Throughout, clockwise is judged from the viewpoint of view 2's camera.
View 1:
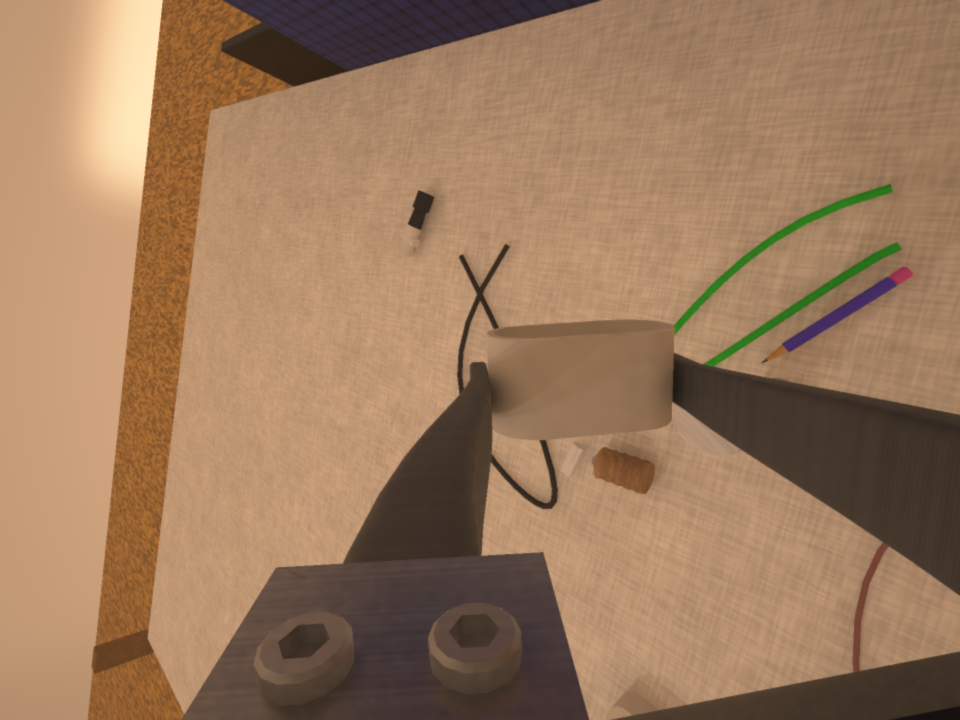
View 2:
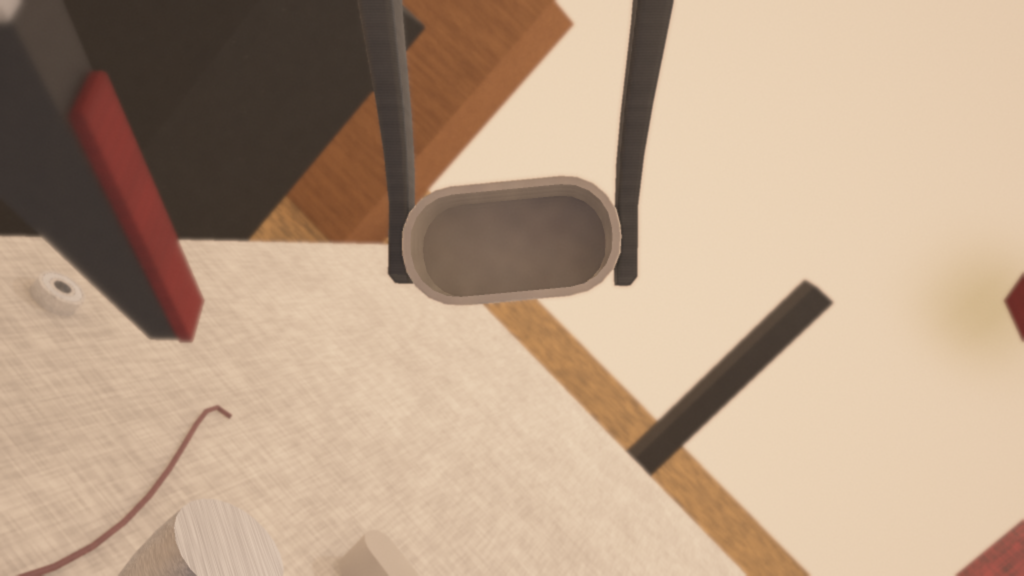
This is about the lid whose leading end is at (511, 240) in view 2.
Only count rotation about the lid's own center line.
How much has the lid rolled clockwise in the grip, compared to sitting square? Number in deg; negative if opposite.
-5.8
